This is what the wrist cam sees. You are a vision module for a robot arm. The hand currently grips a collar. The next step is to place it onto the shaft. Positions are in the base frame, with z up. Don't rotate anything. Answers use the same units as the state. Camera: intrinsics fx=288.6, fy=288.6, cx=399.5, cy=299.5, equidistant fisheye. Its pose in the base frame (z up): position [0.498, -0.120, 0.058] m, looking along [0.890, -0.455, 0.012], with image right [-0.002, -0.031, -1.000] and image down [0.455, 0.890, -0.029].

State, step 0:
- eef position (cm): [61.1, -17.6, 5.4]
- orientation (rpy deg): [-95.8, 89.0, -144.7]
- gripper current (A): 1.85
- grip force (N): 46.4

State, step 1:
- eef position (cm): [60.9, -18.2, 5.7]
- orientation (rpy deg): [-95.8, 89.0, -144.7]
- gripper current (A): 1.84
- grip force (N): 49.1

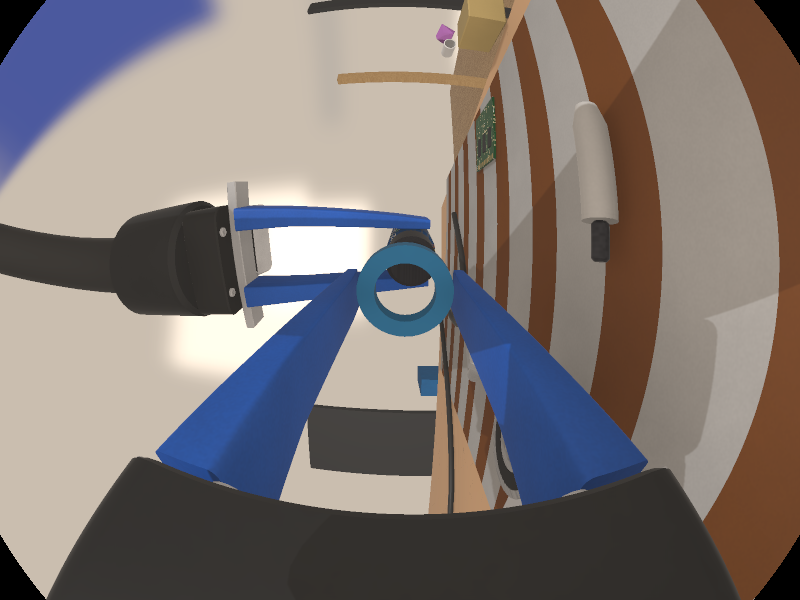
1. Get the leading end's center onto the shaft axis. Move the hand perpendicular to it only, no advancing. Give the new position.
[60.1, -18.9, 5.5]

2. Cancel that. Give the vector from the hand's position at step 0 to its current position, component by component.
[-0.2, -0.6, 0.3]

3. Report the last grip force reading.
49.1 N
